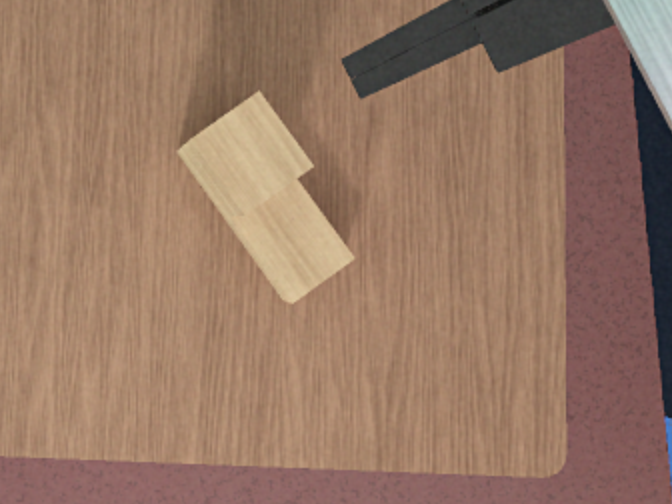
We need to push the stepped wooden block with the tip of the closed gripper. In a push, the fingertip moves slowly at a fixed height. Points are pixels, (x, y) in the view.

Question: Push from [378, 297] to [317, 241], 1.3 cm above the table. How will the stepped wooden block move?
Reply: It slides along with almost no turn.
